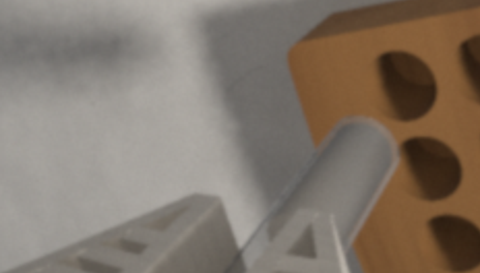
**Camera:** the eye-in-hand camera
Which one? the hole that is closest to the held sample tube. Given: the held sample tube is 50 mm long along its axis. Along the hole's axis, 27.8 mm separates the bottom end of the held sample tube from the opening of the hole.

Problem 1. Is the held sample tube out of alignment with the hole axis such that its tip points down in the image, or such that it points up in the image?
Up

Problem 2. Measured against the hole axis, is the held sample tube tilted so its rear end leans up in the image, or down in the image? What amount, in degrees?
Down, 7°

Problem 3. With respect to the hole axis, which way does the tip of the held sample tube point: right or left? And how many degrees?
Right, 8°

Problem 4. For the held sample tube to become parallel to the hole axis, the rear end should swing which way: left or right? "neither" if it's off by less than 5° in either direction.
Right

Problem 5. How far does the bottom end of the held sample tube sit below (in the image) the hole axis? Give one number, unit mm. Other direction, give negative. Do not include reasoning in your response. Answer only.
1

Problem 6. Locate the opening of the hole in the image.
(400, 86)

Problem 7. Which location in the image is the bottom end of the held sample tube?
(367, 144)

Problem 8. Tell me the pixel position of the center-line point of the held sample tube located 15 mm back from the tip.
(334, 192)

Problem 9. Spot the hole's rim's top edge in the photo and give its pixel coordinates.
(396, 50)

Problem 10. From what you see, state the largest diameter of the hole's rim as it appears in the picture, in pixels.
76 px

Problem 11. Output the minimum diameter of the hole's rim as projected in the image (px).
67 px

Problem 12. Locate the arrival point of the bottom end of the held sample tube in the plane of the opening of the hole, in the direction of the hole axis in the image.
(401, 89)

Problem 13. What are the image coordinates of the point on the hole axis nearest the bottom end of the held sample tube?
(366, 141)

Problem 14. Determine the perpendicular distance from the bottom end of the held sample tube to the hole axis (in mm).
1 mm
